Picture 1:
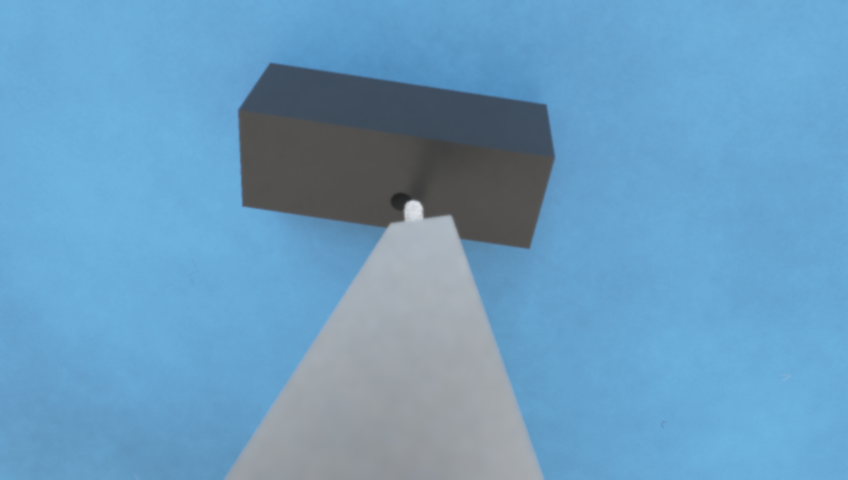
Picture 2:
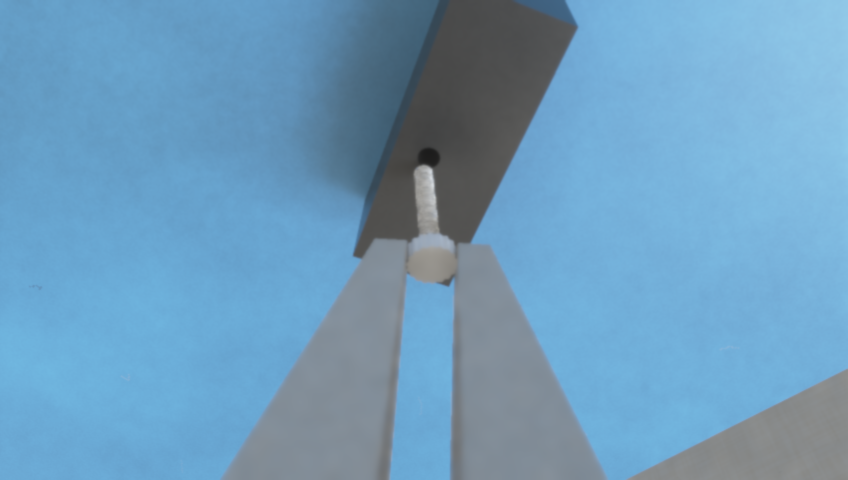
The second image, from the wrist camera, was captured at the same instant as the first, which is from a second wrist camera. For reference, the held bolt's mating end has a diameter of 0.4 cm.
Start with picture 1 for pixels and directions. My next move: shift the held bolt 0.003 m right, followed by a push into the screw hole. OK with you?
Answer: No. That move goes the wrong way. Swing the held bolt's rear end 5 deg left and 8 deg to the far side, pivoting on its tip. Move the held bolt 0.003 m left. Then push it straight in.
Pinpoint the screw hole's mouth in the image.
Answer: [401, 201]
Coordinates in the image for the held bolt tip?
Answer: [413, 208]
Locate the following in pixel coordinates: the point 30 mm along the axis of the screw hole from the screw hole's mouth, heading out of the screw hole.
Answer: [384, 288]
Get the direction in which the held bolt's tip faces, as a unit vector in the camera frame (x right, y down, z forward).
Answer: [-0.04, -0.49, 0.87]
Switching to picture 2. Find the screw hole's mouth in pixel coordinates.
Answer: [428, 158]
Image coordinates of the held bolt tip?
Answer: [423, 172]
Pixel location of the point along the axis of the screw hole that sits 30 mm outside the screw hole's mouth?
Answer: [423, 235]
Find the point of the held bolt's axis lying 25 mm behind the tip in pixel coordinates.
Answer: [430, 251]
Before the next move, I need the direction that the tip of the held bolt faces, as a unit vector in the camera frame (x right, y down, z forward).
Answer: [-0.06, -0.67, 0.74]
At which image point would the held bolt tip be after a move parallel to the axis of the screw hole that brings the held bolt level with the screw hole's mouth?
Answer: [423, 169]
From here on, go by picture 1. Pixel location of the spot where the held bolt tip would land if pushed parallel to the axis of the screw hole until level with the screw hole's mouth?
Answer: [414, 204]
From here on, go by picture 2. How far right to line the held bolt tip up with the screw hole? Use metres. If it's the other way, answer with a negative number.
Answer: 0.001
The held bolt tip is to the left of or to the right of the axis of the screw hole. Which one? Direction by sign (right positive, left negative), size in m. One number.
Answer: -0.001
